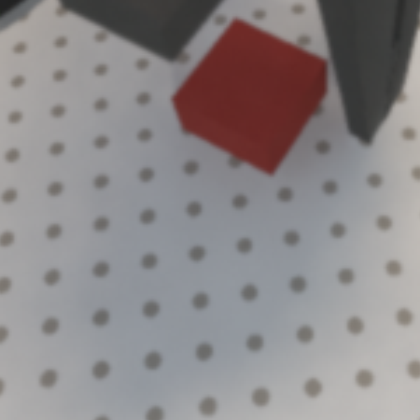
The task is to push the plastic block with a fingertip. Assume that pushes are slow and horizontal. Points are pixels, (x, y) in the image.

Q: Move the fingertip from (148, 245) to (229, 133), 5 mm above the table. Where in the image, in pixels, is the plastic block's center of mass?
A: (253, 95)

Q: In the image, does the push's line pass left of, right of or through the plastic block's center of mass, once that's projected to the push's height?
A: Through it

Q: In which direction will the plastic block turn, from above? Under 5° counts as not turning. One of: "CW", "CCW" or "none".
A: none
